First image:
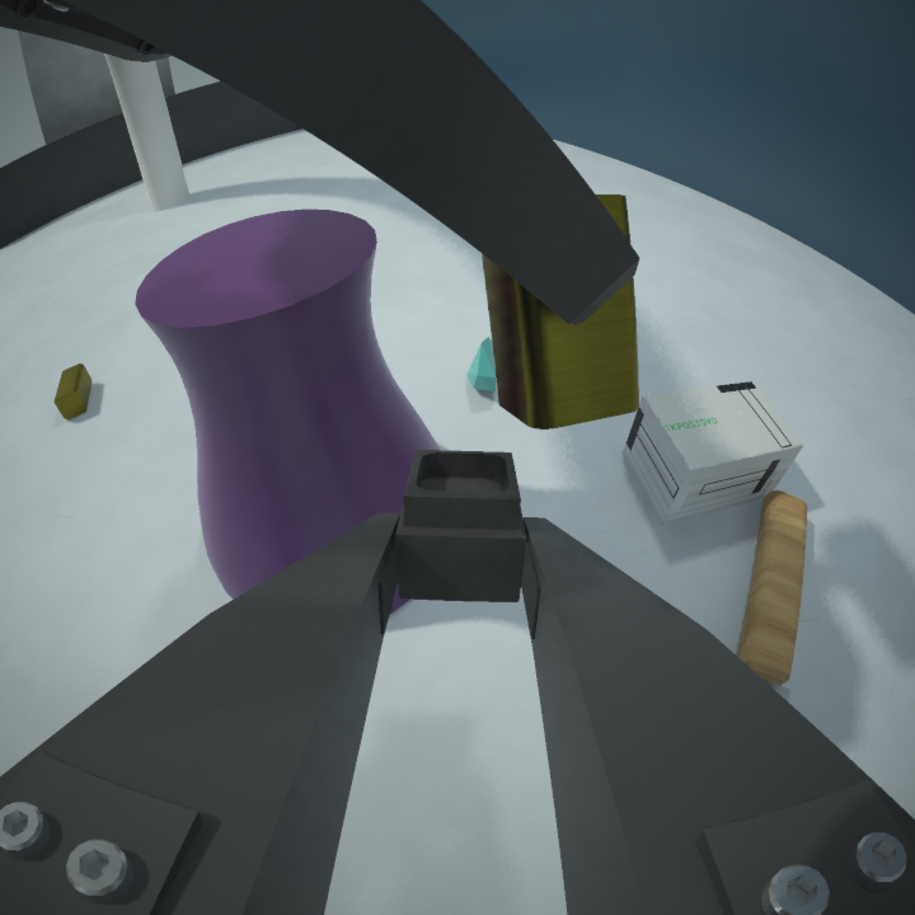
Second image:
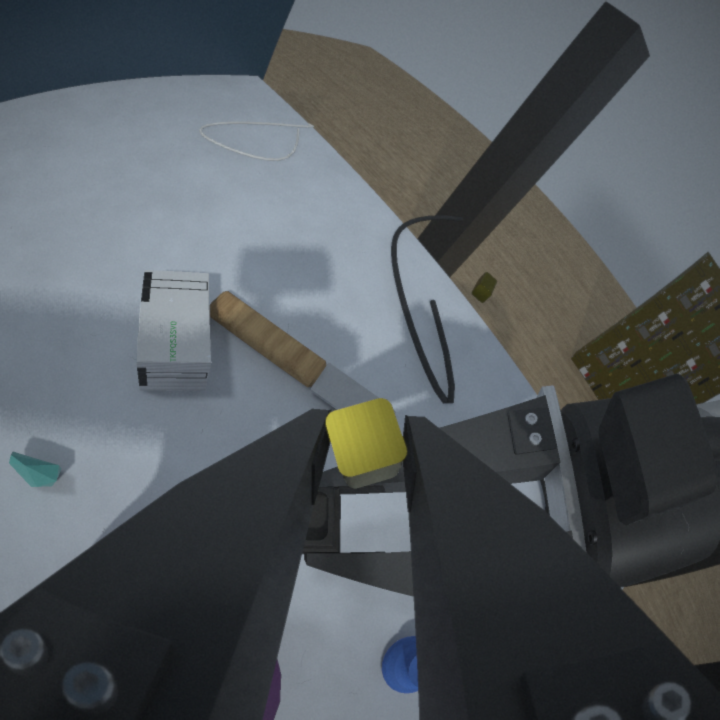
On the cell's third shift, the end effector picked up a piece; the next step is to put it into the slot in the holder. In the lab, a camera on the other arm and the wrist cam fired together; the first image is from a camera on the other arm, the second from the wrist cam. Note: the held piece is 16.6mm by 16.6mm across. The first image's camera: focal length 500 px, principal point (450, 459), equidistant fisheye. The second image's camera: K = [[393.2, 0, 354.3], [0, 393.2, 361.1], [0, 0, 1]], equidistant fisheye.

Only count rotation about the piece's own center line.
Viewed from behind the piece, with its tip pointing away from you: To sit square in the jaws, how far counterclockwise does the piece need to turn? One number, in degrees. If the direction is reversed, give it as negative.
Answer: -21

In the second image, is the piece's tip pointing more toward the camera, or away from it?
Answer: Away
